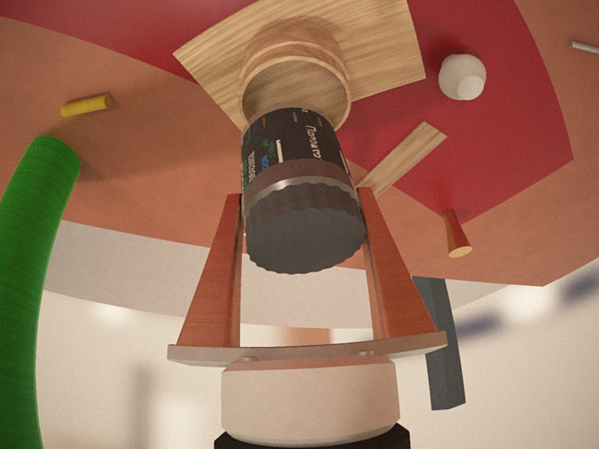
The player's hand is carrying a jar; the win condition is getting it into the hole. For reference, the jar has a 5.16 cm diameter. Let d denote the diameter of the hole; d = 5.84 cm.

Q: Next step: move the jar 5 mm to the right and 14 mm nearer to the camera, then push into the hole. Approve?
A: No. Tilt the jar's tail end 5° to the left and 5° further from the camera, pivoting on its leading end. Then make that move, and push it straight in.
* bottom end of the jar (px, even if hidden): (287, 138)
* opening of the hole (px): (294, 106)
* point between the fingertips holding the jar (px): (299, 195)
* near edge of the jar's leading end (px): (285, 102)
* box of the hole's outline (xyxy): [242, 60, 347, 143]
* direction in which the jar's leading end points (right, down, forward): [-0.14, -0.80, 0.58]
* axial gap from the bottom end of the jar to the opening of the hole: 12 mm
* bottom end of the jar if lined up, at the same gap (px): (295, 119)
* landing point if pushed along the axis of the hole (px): (287, 125)
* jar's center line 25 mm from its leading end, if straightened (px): (288, 171)
